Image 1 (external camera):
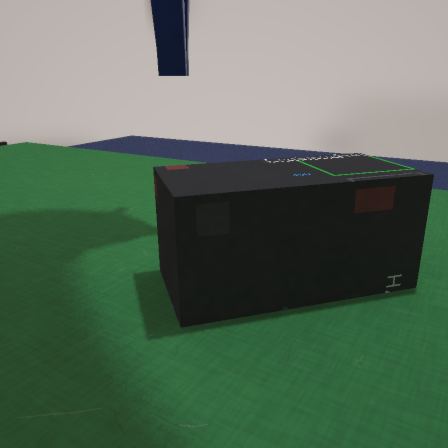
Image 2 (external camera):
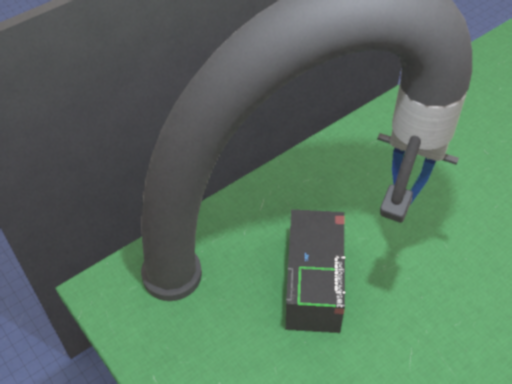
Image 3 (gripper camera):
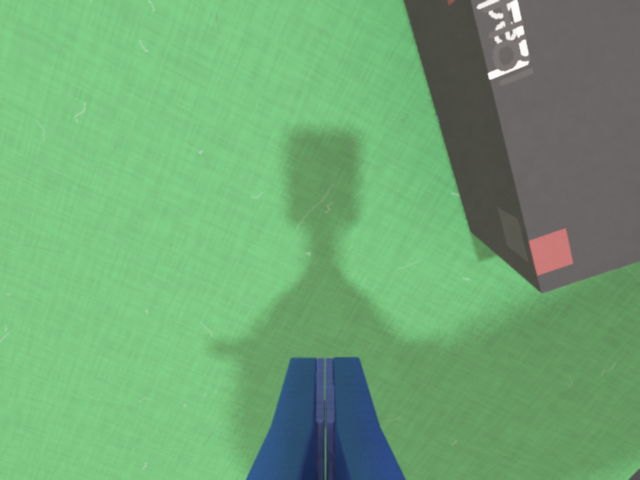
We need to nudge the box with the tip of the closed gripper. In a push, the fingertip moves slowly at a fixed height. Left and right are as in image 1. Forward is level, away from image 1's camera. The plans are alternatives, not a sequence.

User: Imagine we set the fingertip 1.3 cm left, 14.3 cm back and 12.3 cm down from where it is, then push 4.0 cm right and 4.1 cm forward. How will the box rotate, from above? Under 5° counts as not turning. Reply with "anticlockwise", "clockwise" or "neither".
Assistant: clockwise

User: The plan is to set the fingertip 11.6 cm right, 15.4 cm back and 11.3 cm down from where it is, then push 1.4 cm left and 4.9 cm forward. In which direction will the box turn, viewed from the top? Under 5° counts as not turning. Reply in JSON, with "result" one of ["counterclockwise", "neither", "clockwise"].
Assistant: {"result": "counterclockwise"}

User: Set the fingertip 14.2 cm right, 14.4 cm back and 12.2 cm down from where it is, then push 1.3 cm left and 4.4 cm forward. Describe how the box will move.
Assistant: It slides, and turns counterclockwise by about 20° (seen from above).

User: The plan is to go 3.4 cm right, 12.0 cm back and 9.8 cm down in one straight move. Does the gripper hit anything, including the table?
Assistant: Yes
